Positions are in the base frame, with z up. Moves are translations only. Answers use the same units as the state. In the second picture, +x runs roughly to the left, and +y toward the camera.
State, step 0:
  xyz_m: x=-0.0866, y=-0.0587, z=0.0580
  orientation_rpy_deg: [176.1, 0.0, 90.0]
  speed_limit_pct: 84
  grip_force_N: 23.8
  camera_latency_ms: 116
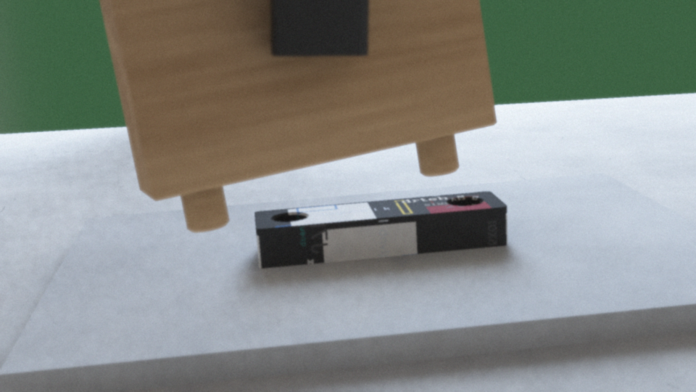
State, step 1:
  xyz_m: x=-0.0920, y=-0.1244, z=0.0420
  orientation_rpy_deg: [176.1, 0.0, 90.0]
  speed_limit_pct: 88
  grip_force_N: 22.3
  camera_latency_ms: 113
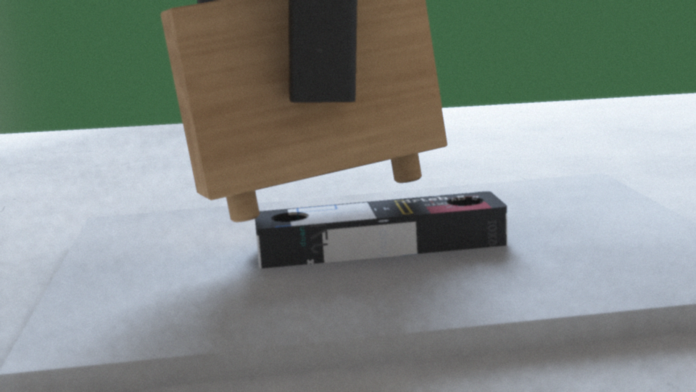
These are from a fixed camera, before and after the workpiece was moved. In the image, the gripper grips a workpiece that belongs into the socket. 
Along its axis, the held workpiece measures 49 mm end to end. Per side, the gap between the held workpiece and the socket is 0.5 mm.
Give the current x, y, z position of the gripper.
x=-0.0920, y=-0.1244, z=0.0420
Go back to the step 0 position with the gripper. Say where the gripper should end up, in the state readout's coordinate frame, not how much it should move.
x=-0.0866, y=-0.0587, z=0.0580
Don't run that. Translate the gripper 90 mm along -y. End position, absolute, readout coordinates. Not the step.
x=-0.0920, y=-0.2144, z=0.0420
